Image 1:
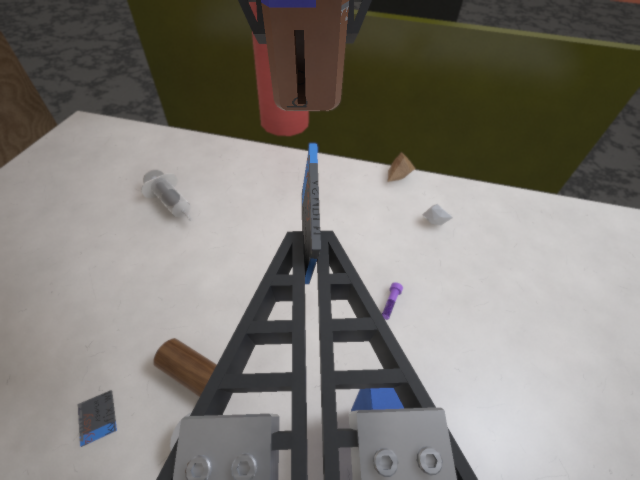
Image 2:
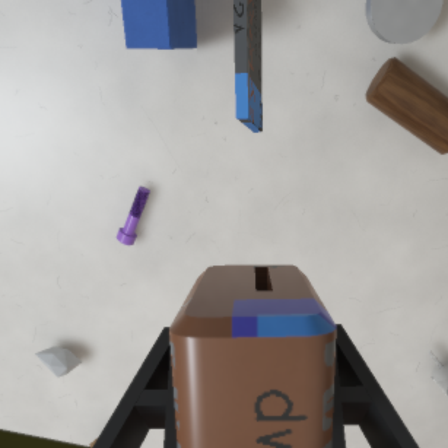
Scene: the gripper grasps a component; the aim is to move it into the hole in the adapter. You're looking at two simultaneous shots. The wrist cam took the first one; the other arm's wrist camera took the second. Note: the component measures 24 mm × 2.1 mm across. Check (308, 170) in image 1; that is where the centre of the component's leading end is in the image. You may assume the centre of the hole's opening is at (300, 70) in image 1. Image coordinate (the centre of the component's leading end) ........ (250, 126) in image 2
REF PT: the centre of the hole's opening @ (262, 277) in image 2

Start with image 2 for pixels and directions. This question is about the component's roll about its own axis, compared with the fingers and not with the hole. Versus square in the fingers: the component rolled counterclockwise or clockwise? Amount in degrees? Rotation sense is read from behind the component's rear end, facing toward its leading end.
7 degrees clockwise

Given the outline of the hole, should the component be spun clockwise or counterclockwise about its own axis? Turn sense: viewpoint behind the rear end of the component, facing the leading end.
counterclockwise

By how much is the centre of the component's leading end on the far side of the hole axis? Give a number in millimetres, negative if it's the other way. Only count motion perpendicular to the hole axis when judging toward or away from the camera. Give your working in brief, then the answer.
Image 2: leading end at (250, 126), hole at (262, 277)
Image 1: leading end at (308, 170), hole at (300, 70)
Let g be the gap along the axis, d the offset away from image 2's camera, and s the offset to the right in image 2
s ≈ -1.9 mm
In image 2 it looks 28.6 mm out along the axis: 0.98 g + 0.18 d = 28.6
In image 1 it looks 27.1 mm out along the axis: 0.6 g + 0.8 d + 0.01 s = 27.1
Solving: g = 26.6 mm, d = 13.9 mm
Final answer: +13.9
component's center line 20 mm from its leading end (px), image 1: (309, 228)
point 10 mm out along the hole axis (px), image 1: (300, 94)
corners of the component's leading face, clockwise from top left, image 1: (309, 142), (317, 143), (307, 193), (301, 193)
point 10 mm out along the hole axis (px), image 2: (262, 220)
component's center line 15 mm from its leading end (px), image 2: (249, 36)
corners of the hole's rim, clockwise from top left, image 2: (254, 266), (267, 266), (272, 291), (255, 291)
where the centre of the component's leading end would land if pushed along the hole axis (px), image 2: (252, 265)
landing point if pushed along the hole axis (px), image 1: (307, 107)
